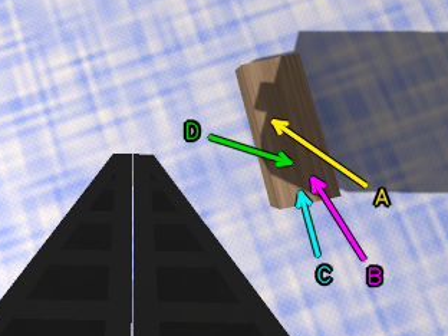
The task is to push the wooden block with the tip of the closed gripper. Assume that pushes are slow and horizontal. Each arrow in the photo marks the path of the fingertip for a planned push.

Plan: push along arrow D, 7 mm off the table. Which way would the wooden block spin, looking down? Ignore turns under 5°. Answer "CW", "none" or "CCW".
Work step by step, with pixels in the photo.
The push goes from [210, 137] to [290, 162].
In the photo, it goes mostly right.
The center of mass is at [284, 129].
The push's line passes below the center of mass.
Pushing right, below the center of mass, turns it counterclockwise.
Answer: CCW
